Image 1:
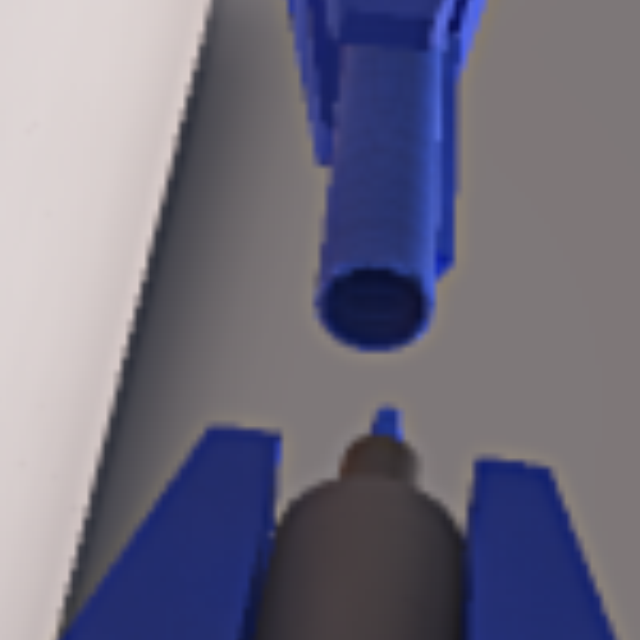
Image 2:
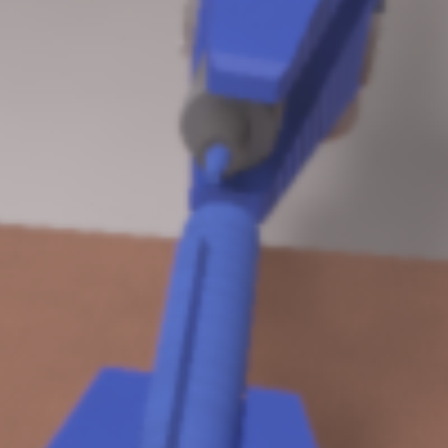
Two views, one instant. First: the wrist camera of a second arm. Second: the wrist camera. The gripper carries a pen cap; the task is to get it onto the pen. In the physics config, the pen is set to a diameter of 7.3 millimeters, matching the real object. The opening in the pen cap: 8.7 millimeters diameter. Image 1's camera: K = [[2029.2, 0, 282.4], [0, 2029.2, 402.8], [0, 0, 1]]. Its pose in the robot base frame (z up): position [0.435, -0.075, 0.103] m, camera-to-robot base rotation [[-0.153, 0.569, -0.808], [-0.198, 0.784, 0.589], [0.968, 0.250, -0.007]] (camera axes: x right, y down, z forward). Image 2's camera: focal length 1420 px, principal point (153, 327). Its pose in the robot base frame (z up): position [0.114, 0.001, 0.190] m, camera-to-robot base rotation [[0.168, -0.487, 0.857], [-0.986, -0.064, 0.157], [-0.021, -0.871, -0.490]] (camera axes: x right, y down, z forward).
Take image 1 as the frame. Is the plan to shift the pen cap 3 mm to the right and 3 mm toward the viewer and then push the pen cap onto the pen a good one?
No. That move goes the wrong way. Tilt the pen cap's tail end 3 deg to the right and 3 deg away from the viewer, pivoting on its leading end. Move the pen cap 3 mm to the right and 3 mm away from the viewer. Then slide it straight on.
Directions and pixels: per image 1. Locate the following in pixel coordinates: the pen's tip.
(387, 416)
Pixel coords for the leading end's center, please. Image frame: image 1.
(374, 307)
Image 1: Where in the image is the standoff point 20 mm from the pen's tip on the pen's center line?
(405, 290)
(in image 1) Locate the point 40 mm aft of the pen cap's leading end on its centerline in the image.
(391, 78)
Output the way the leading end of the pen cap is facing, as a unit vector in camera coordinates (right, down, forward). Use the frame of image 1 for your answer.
[-0.08, 0.63, -0.77]
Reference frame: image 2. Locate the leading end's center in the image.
(221, 236)
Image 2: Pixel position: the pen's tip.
(212, 178)
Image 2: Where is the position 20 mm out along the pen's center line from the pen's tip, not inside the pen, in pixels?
(191, 244)
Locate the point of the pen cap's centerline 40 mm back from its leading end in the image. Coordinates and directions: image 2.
(194, 420)
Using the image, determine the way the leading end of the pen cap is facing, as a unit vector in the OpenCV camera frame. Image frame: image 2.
[0.11, -0.56, 0.82]
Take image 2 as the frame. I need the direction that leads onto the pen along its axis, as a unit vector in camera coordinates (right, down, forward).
[0.17, -0.51, 0.84]
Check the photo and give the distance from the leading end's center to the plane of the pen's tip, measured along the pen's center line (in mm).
12 mm
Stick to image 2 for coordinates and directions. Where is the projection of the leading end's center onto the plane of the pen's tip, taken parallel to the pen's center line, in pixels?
(232, 197)
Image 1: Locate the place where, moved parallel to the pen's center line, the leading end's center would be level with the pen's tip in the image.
(362, 382)
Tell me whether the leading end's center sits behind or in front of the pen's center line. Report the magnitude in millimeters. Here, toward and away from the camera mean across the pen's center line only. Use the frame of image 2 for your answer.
behind, 2 mm
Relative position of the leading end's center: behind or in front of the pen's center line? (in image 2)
behind
